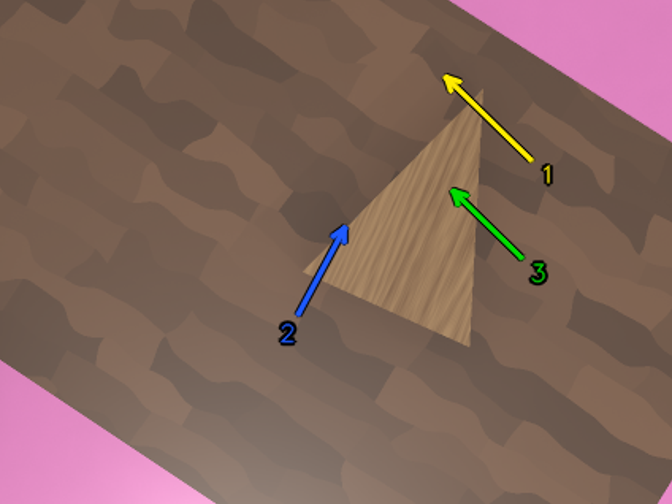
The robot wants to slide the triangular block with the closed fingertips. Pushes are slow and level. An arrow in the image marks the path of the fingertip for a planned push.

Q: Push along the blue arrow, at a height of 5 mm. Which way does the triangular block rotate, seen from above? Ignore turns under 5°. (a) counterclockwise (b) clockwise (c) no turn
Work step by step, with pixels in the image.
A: The push goes from (298, 314) to (344, 228).
In the image, it goes mostly up.
The center of mass is at (417, 235).
The push's line passes left of the center of mass.
Pushing up, left of the center of mass, turns it clockwise.
Answer: b
